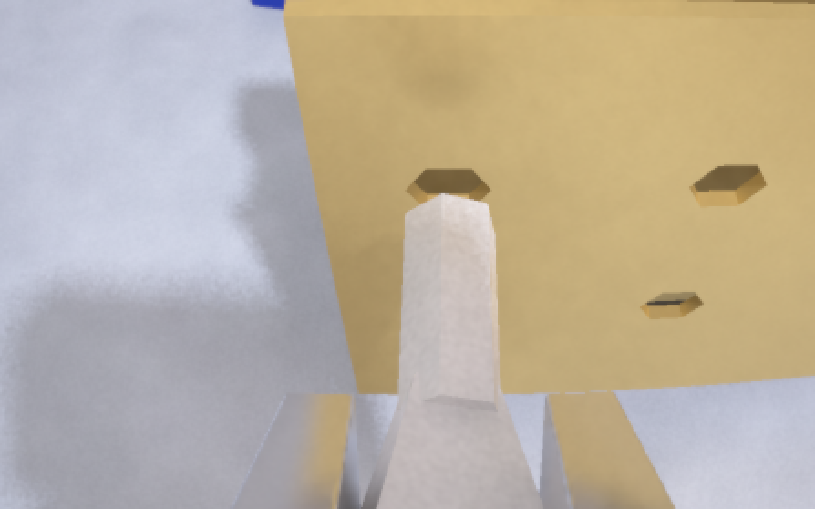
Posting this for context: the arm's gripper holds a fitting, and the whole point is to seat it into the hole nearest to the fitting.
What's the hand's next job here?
Swing the fitting's rear end 4° further from the camera, pivoting on its leading end. Twist it 19° anticlockwise, as seen from its rear end. Shift the fitting 12 mm further from the camera. Then push it straight in.
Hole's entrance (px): (448, 190)
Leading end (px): (450, 220)
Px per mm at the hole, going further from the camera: 4.5
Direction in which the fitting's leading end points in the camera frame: [0.01, -0.70, 0.71]
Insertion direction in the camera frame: [0.00, -0.75, 0.66]
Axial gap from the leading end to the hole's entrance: 12 mm
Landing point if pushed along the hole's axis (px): (449, 132)
